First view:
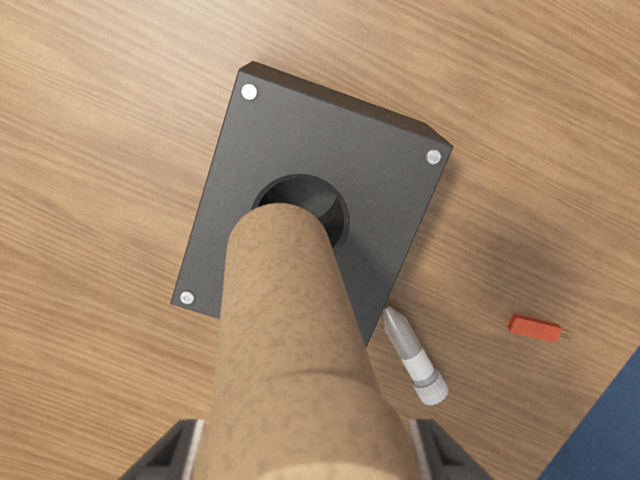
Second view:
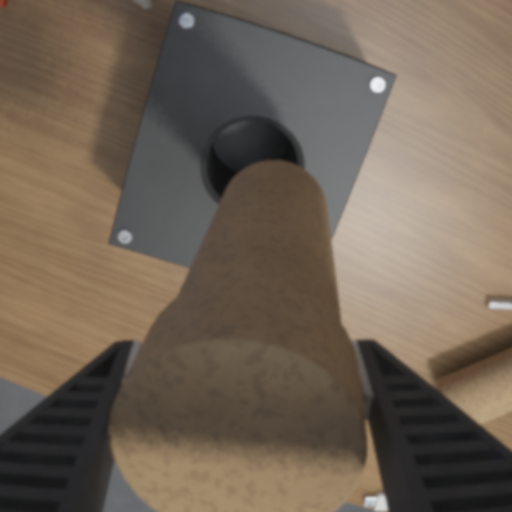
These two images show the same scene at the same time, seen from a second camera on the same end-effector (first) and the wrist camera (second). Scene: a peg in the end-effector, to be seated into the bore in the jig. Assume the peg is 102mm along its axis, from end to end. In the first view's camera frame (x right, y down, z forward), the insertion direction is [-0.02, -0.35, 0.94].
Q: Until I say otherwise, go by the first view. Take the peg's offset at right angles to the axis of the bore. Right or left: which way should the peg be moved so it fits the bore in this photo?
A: right
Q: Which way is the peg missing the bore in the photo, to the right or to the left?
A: It's missing it to the left.
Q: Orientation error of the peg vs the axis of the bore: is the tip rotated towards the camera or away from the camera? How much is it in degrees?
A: towards, 1°
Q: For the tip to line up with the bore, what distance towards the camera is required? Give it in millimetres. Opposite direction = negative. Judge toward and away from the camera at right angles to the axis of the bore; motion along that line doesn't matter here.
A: -3
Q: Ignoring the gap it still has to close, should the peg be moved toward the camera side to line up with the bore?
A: No
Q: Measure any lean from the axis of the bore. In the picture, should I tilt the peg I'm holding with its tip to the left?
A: No
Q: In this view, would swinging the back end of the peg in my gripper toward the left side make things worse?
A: No
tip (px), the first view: (278,252)
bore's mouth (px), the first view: (299,222)
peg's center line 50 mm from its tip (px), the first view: (289,345)
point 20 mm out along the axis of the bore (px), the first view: (298,242)
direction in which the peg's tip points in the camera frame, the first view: [-0.11, -0.37, 0.92]
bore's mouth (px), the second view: (252,167)
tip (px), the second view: (274,212)
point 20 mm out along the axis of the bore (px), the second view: (253,183)
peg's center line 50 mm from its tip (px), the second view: (263,285)
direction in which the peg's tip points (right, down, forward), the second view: [0.13, -0.41, 0.90]
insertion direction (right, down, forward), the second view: [0.03, -0.44, 0.90]
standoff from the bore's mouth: 37 mm
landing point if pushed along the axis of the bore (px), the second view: (268,176)
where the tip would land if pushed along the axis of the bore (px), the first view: (284,213)
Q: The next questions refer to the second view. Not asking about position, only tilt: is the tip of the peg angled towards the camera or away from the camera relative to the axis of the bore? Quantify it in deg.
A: away, 2°
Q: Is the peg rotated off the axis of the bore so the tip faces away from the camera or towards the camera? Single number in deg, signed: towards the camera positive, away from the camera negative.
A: -2
